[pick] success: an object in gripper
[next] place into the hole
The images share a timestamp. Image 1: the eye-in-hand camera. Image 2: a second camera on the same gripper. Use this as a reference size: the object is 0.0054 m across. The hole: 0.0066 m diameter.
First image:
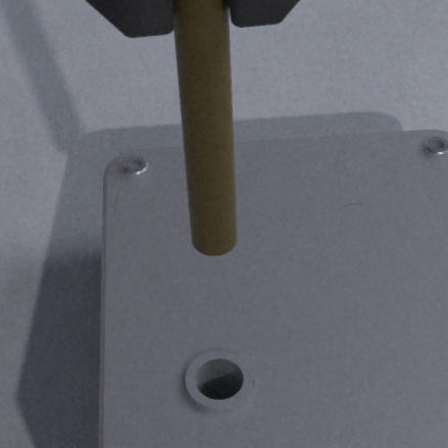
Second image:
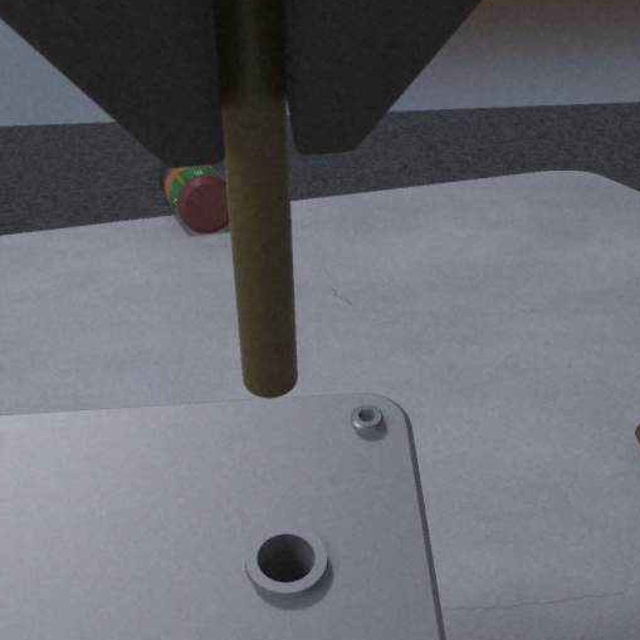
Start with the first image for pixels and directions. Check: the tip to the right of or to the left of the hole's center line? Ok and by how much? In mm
0.5 mm right
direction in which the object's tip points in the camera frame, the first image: [0.08, 0.70, 0.71]
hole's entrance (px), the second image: (285, 558)

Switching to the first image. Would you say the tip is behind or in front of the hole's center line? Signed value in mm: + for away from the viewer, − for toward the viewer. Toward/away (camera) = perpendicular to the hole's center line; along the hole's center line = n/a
-0.5
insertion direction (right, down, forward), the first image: [0.08, 0.70, 0.71]
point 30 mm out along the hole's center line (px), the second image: (275, 382)
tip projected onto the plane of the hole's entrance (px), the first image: (223, 382)
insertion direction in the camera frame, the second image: [0.08, 0.70, 0.71]
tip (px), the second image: (270, 377)

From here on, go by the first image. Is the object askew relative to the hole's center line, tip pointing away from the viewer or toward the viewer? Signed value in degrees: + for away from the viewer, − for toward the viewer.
0
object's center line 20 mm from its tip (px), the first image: (206, 114)
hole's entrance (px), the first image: (219, 379)
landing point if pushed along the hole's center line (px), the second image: (281, 554)
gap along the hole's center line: 30.2 mm
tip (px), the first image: (214, 238)
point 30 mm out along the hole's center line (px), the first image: (209, 236)

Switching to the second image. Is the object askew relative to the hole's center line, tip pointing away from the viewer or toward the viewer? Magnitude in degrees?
0 deg
